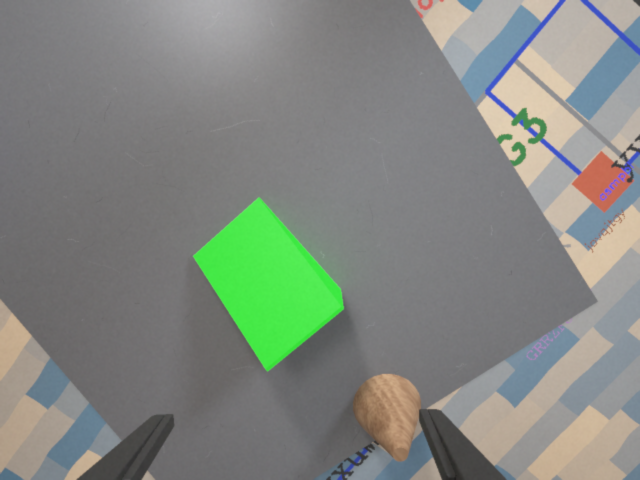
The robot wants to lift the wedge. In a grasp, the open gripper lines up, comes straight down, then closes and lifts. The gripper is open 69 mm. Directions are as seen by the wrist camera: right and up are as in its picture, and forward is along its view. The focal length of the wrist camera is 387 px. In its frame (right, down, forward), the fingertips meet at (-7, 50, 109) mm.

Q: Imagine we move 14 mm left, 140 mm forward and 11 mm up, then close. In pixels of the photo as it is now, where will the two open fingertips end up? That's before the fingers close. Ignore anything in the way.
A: (234, 301) and (341, 298)

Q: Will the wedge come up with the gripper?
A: No.
